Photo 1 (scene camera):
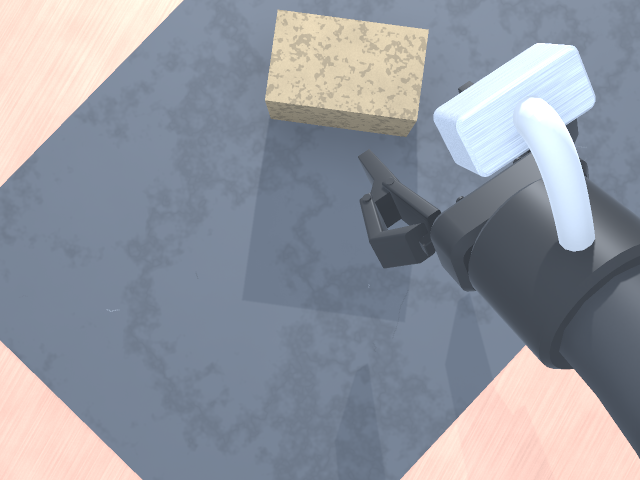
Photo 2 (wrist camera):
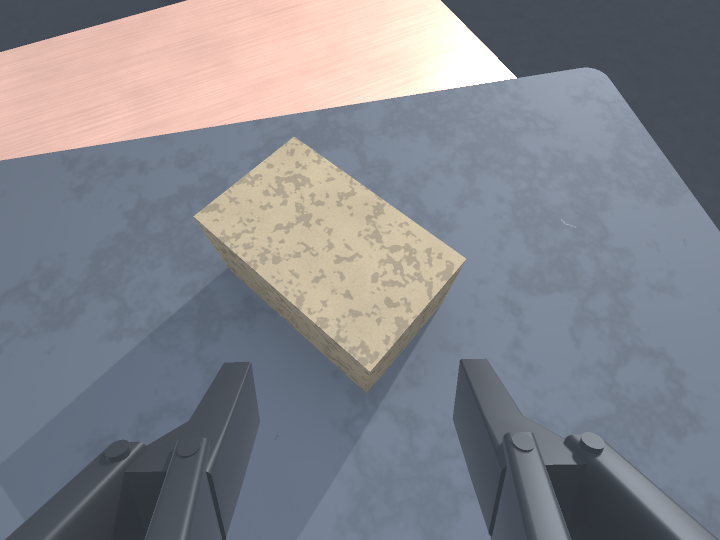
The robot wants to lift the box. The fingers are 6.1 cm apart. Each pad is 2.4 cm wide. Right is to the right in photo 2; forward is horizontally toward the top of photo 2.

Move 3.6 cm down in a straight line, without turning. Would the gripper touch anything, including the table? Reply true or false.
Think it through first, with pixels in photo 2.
Path of the gripper's tip: (356, 392) to (356, 406)
Height above the table: 5.3 cm to 1.7 cm
Nothing is in the way.
Answer: false
